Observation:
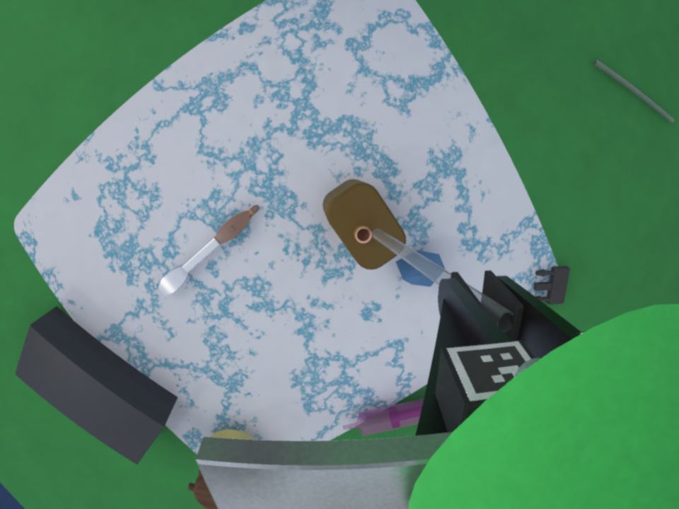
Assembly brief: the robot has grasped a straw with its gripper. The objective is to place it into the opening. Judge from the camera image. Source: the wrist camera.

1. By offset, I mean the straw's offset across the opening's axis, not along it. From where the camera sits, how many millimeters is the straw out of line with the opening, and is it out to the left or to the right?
6.5 mm, to the right
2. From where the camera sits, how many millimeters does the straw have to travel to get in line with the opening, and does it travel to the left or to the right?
6.5 mm, to the left
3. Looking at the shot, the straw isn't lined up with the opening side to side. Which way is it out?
Right
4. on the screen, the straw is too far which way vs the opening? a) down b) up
b
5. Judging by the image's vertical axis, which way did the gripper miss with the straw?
Up
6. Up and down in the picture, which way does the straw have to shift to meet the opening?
Down
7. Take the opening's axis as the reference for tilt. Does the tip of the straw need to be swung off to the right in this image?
Yes.
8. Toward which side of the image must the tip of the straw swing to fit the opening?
Right
